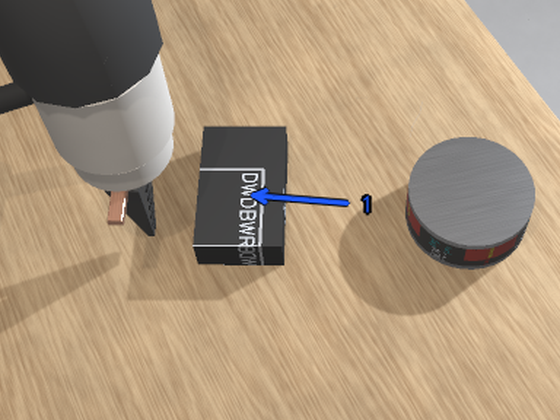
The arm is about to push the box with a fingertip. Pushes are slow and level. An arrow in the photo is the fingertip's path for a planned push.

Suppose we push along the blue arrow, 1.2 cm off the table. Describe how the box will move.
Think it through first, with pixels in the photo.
The push goes from (346, 203) to (254, 195).
In the photo, it goes mostly left.
The center of mass is at (243, 194).
The push's line passes through the center of mass.
Pushing left, through the center of mass, slides it with almost no turn.
Answer: It slides along with almost no turn.
